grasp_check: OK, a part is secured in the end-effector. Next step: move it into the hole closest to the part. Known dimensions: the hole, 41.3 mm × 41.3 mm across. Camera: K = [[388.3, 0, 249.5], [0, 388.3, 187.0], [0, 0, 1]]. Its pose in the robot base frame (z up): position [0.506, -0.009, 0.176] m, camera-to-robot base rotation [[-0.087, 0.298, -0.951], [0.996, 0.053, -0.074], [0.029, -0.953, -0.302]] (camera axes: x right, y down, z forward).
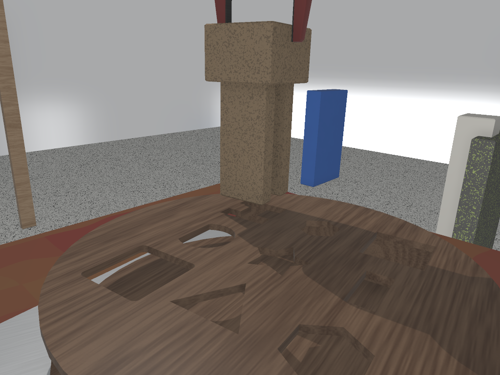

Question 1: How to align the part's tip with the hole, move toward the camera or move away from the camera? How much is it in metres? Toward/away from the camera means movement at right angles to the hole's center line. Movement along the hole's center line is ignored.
Can't tell exactly from this view: somewhere between 0.0090 m toward and 0.0020 m away. I'd look again from closer, or from another side.
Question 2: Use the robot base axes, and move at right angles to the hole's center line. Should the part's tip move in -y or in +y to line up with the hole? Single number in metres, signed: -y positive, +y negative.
0.0000
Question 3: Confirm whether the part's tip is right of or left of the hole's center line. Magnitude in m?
0.0000 m
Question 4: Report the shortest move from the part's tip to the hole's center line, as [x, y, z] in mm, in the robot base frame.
[0.0, 0.0, 0.0]
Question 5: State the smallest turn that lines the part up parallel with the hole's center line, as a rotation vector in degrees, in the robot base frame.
[0, 0, 0]
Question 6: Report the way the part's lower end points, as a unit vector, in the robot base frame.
[0.00, 0.00, -1.00]
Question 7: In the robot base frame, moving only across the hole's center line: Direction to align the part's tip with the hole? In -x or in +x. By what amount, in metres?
Unclear from this view: somewhere between 0.0040 m -x and 0.0070 m +x. A closer look or another angle would help.
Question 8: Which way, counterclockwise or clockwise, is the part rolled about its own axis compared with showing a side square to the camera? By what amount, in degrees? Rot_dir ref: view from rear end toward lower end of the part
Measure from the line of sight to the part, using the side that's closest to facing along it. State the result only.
Clockwise, 33 degrees
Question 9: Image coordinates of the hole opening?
(254, 210)
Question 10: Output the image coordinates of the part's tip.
(254, 194)
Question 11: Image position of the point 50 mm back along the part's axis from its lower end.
(256, 135)
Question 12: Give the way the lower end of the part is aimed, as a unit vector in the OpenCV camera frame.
[-0.02, 0.95, 0.30]
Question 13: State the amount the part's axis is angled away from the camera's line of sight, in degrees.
71 degrees
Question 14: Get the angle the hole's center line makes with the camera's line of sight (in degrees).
69 degrees
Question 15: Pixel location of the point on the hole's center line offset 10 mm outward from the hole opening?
(254, 199)
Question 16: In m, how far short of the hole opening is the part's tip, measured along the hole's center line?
0.0149 m
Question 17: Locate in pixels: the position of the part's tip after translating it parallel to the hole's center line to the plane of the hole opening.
(254, 210)
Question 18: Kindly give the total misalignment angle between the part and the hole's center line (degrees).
0 degrees
